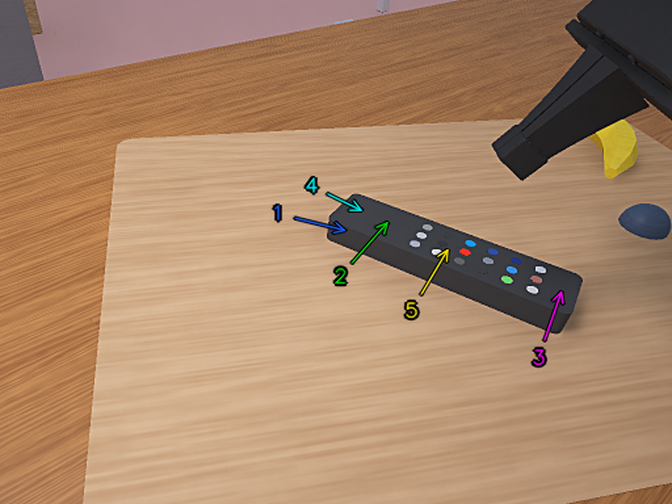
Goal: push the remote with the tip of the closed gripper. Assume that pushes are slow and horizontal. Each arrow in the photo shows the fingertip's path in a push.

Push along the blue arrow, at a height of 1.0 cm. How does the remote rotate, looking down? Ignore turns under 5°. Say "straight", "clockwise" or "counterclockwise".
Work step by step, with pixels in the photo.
The push goes from (295, 218) to (344, 230).
In the photo, it goes mostly right.
The center of mass is at (445, 255).
The push's line passes through the center of mass.
Pushing right, through the center of mass, slides it with almost no turn.
Answer: straight
